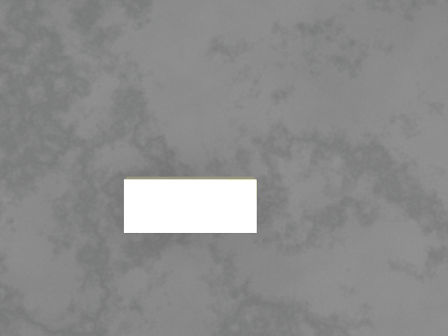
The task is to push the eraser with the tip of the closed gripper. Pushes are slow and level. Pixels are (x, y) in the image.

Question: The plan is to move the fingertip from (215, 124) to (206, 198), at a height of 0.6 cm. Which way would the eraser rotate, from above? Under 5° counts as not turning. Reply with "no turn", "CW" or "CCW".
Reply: CW
